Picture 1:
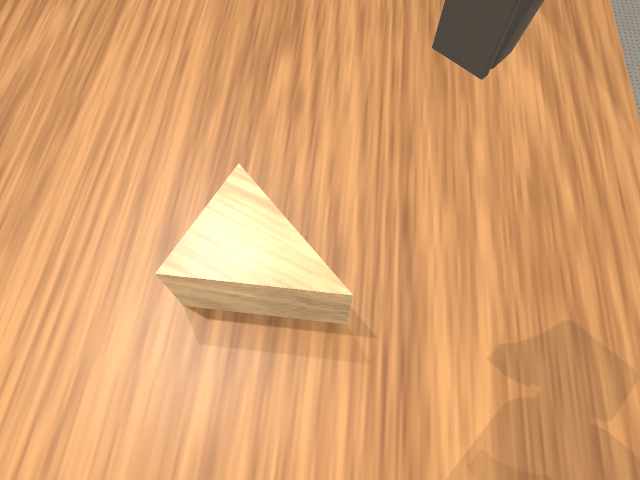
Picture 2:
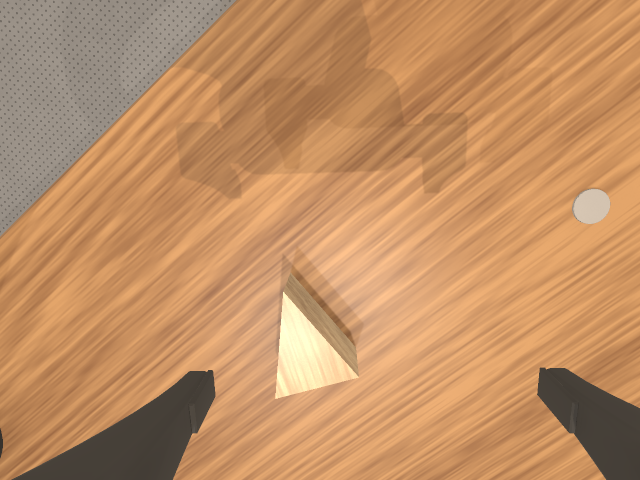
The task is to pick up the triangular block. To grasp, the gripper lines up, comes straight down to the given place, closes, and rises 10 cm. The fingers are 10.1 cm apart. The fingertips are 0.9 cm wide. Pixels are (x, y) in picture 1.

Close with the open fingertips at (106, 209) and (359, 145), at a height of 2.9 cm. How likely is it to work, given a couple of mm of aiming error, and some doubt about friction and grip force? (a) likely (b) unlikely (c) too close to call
c
